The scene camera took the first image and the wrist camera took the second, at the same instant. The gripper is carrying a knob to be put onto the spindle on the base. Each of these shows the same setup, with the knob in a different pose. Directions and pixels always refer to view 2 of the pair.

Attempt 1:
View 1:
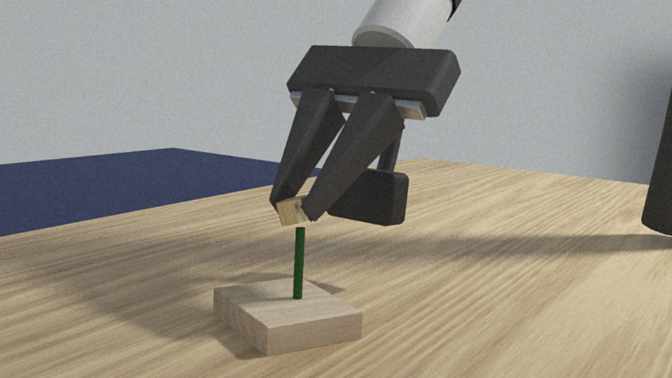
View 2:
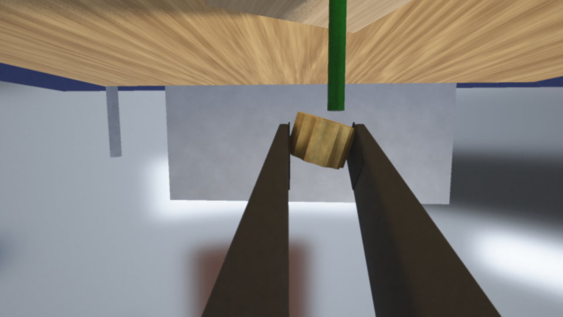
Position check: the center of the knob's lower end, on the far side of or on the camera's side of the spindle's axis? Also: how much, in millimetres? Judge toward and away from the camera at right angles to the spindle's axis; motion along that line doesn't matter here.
2 mm to the camera's side

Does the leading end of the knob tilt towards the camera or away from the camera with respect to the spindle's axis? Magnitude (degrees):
4 deg towards
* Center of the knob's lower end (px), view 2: x=326, y=120
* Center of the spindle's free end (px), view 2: x=335, y=110

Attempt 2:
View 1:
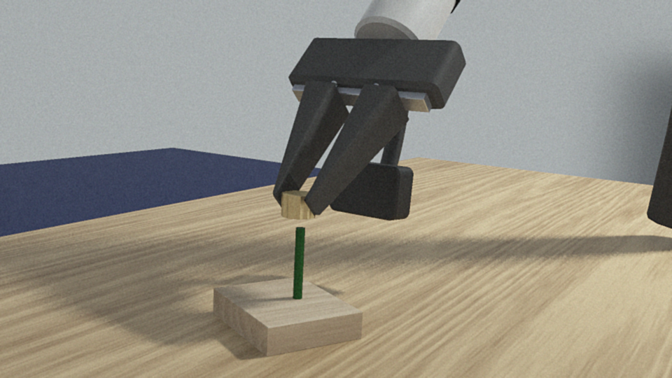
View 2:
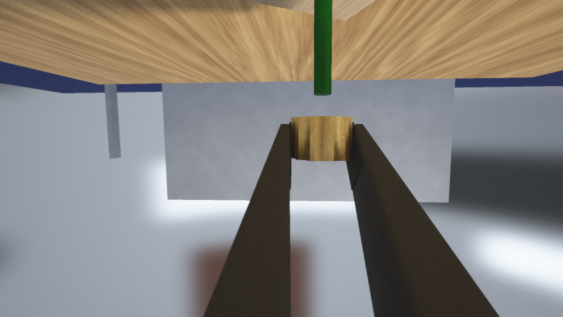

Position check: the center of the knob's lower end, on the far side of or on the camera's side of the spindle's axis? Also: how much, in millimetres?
3 mm to the far side

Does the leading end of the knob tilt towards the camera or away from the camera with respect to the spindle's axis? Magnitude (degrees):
0 deg
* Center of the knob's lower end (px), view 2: x=321, y=117
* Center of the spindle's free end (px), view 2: x=322, y=94

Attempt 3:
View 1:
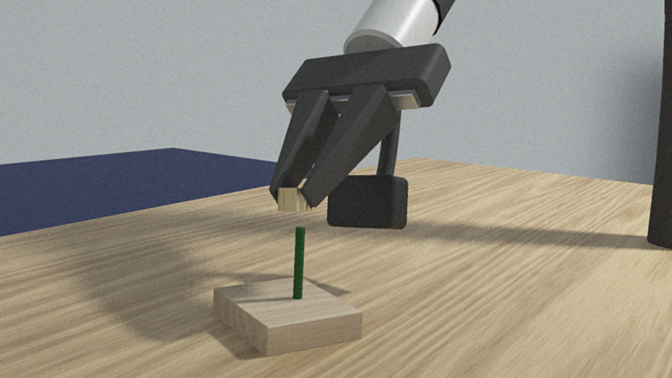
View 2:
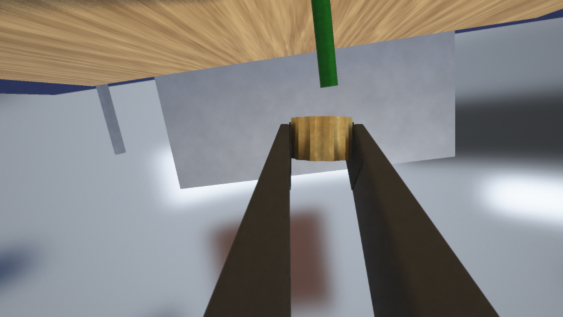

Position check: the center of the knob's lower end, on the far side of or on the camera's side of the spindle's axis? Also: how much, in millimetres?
1 mm to the far side

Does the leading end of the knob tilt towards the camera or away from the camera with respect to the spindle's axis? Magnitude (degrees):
8 deg away
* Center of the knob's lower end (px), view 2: x=321, y=117
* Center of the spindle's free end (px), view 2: x=329, y=86

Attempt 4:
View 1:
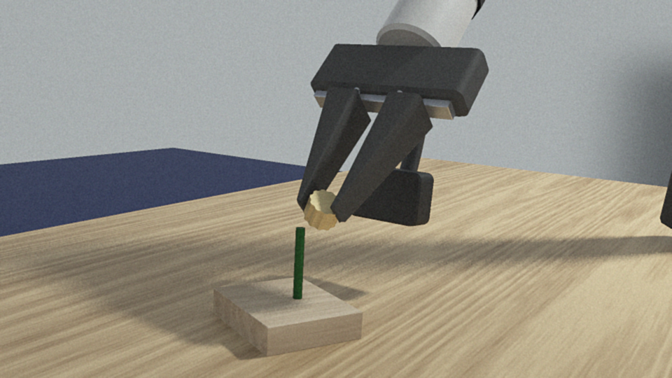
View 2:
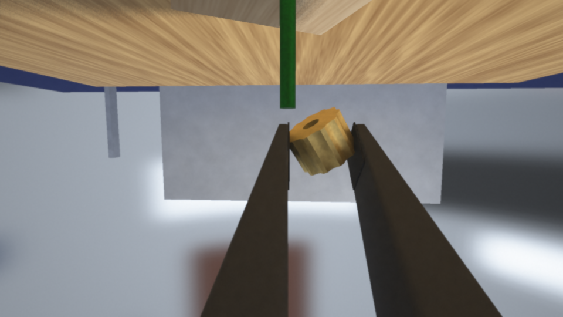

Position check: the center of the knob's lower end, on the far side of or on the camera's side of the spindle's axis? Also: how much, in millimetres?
9 mm to the camera's side

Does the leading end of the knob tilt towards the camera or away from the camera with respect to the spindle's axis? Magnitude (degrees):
19 deg towards
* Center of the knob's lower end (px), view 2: x=310, y=124
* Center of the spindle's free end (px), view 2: x=287, y=108
